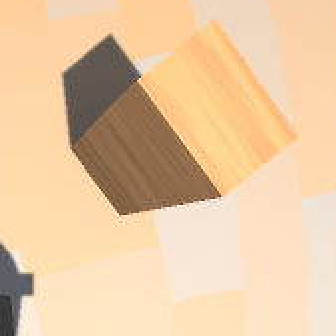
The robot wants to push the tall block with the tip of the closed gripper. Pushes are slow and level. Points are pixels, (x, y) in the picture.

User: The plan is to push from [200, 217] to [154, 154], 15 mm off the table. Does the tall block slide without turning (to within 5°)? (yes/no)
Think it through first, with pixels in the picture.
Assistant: In the picture, it goes mostly up.
The center of mass is at [154, 144]. Projected to the push's height, it's at [126, 160].
The push's line passes right of the center of mass.
Pushing up, right of the center of mass, turns it counterclockwise.
Answer: no
